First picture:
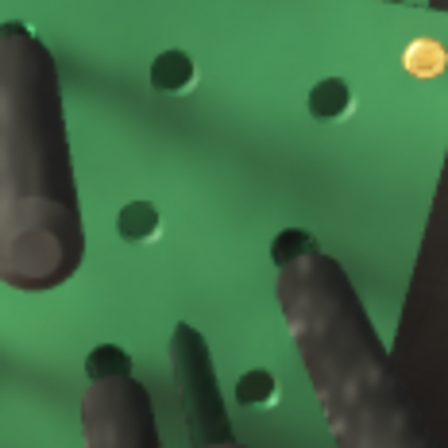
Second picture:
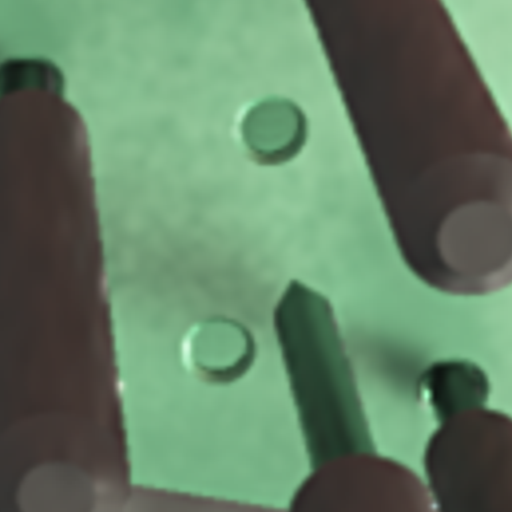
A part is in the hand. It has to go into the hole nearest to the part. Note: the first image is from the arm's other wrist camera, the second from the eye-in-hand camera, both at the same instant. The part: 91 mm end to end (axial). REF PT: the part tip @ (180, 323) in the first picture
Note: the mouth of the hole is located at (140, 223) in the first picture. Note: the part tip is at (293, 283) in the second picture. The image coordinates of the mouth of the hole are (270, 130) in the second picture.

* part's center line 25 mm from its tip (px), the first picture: (210, 432)
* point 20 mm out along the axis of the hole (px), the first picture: (156, 285)
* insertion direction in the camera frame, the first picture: [0.00, -0.33, 0.94]
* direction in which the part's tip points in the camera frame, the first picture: [0.00, -0.34, 0.94]
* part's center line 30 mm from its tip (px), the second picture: (349, 481)
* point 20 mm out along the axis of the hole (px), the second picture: (299, 227)
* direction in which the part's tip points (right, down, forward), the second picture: [0.00, -0.31, 0.95]
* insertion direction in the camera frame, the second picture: [0.00, -0.32, 0.95]
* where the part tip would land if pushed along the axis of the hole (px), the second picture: (250, 129)
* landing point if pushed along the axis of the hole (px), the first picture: (153, 224)
